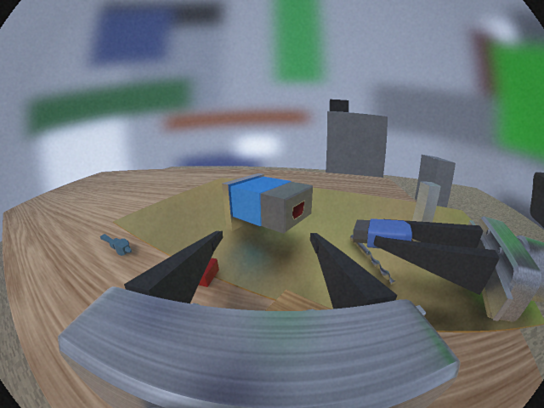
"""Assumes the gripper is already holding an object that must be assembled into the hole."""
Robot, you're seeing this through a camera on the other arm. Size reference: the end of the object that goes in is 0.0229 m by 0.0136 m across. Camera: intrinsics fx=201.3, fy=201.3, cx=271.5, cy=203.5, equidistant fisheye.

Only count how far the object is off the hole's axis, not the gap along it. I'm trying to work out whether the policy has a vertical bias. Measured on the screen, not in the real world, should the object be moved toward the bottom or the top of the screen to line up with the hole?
Top
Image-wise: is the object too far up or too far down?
Too far down
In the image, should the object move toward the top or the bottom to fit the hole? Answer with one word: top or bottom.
top
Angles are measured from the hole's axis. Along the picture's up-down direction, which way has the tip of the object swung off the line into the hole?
Downward
